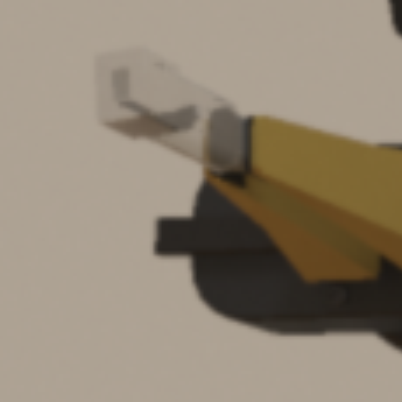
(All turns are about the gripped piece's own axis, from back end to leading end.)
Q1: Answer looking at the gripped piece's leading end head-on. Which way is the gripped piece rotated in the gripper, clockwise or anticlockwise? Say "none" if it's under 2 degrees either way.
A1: Anticlockwise
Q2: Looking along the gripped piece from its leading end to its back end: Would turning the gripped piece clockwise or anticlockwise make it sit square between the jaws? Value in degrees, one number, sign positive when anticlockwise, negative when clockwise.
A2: -4.9
